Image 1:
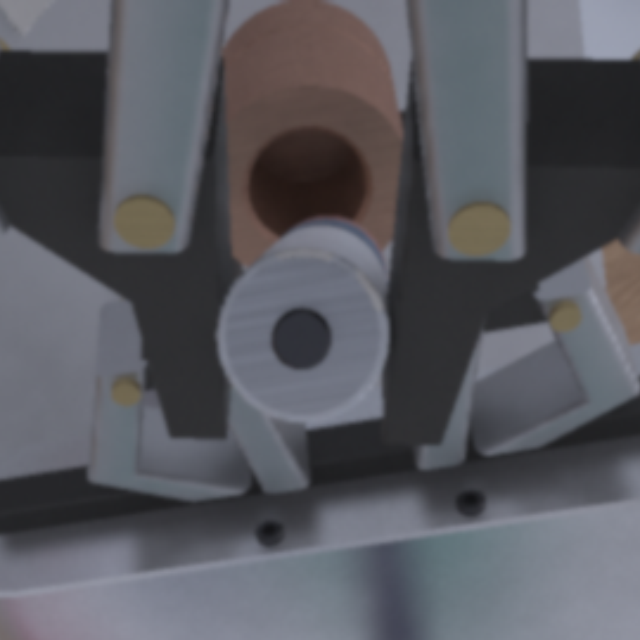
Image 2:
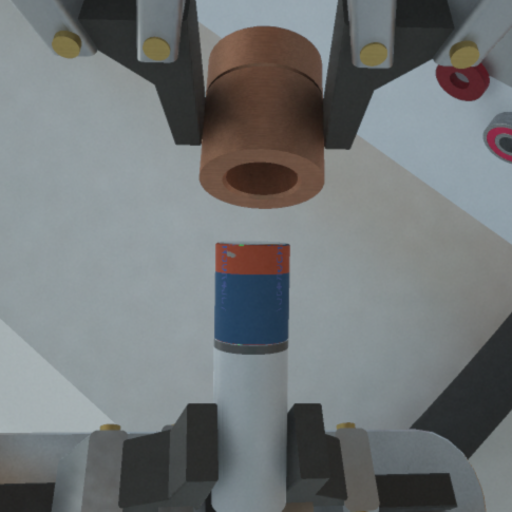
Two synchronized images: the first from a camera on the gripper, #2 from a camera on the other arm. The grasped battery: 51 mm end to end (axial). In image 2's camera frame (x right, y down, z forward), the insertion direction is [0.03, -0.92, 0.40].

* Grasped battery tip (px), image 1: [327, 278]
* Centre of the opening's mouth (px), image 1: [307, 190]
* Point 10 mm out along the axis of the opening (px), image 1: [309, 228]
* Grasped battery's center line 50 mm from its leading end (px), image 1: [302, 337]
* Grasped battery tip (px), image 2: [252, 242]
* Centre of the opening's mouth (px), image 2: [261, 182]
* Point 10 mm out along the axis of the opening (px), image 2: [260, 225]
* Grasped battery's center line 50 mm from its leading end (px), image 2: [248, 502]
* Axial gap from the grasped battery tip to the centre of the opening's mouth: 15.3 mm
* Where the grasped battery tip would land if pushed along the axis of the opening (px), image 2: [255, 172]
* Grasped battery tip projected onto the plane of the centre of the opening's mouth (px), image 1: [322, 219]
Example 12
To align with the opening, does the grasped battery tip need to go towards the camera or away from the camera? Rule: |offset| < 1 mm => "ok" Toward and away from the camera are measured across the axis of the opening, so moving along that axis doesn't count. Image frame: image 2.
Away
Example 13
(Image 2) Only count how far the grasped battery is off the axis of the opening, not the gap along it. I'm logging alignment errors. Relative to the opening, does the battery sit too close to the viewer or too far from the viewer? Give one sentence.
It sits too close to the viewer.
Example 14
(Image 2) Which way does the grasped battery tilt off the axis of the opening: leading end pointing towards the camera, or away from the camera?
Towards
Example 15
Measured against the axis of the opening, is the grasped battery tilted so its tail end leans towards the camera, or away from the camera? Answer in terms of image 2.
Away
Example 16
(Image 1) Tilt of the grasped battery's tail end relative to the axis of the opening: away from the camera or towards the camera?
Towards
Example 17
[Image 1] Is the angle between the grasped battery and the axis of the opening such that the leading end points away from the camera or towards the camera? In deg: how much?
Away, 23.8°
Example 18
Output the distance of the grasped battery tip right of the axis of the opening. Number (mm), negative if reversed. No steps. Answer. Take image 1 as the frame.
1.8
